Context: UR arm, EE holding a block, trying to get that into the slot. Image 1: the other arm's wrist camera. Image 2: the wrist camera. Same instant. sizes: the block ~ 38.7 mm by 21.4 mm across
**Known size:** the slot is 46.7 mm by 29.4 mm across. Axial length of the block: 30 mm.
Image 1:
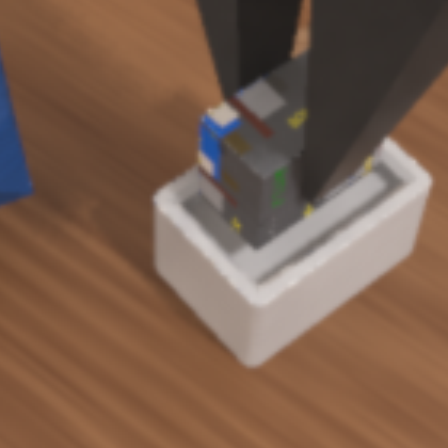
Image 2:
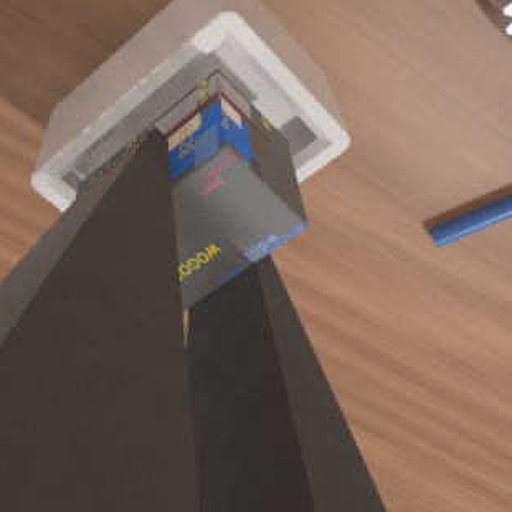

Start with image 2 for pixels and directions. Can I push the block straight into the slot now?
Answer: Yes. It's lined up and straight, so slide it straight in.
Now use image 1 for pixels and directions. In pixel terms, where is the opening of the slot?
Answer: (293, 188)
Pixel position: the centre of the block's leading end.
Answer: (288, 180)
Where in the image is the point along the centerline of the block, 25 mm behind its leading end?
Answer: (296, 116)
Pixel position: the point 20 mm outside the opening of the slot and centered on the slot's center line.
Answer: (299, 138)
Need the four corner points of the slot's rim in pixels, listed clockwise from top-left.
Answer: (179, 199), (324, 102), (406, 177), (259, 281)
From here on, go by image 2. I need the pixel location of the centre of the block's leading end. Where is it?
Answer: (181, 161)
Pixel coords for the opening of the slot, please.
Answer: (187, 163)
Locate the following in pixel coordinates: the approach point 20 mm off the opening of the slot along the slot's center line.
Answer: (188, 219)
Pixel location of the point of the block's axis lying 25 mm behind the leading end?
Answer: (181, 234)
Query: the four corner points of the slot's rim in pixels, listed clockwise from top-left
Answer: (59, 183), (226, 42), (320, 142), (155, 263)
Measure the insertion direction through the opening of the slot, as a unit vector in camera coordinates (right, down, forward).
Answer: [0.00, -0.54, 0.84]
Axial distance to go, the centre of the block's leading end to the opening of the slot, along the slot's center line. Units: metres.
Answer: 0.0013 m
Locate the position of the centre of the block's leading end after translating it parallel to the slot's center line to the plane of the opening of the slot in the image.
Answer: (181, 158)
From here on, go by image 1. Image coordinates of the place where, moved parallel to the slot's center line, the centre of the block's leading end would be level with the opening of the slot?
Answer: (287, 183)
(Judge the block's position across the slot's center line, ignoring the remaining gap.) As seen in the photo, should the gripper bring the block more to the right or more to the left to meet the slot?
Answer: It should bring it more to the right.
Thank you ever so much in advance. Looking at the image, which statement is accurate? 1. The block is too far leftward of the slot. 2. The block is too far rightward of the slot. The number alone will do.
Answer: 1
